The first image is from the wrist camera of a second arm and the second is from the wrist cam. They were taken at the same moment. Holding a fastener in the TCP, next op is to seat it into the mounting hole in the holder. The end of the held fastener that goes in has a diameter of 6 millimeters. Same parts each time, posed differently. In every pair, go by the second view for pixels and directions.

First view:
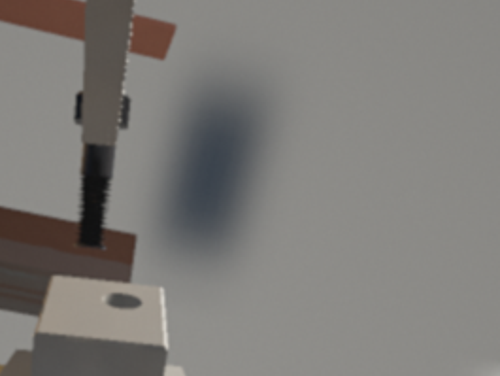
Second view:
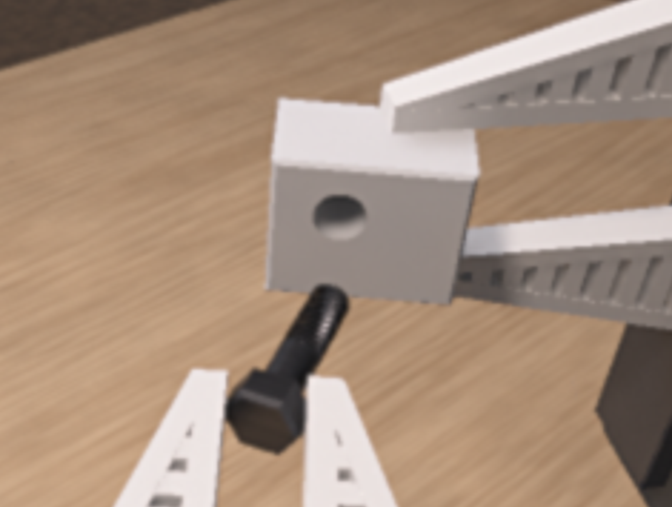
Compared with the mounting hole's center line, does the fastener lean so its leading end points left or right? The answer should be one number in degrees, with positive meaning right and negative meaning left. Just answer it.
18

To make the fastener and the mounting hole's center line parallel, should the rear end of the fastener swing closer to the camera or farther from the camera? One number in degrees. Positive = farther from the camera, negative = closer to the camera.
0

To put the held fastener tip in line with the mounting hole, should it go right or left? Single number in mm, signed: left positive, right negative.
-1
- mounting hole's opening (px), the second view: [339, 217]
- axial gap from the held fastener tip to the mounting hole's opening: 9 mm

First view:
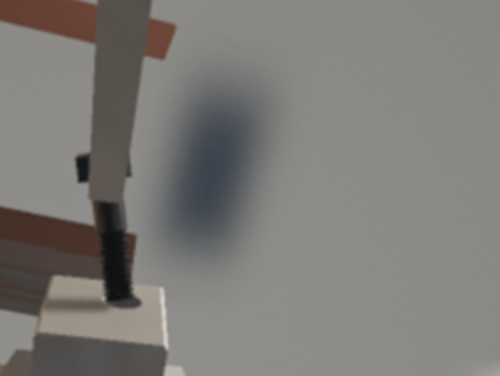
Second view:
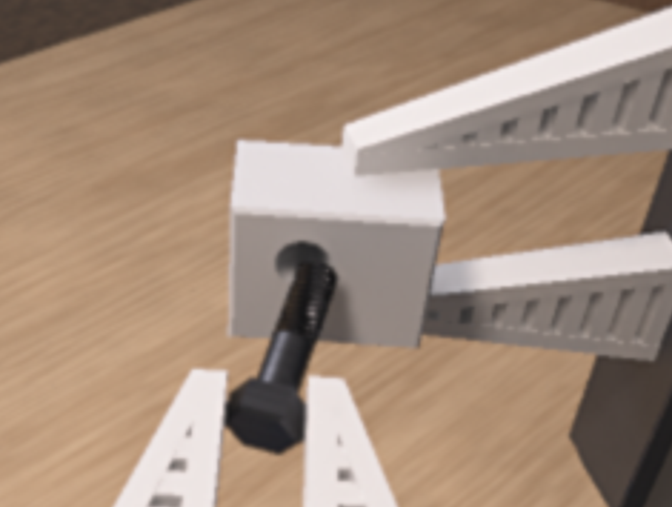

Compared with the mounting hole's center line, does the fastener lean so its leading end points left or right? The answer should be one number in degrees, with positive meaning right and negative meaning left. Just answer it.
15

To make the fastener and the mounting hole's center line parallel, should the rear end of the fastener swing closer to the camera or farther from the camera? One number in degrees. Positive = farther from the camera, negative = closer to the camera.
-13

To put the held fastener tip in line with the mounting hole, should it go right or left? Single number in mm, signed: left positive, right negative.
2
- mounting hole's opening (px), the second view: [302, 263]
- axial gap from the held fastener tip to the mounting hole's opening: 1 mm
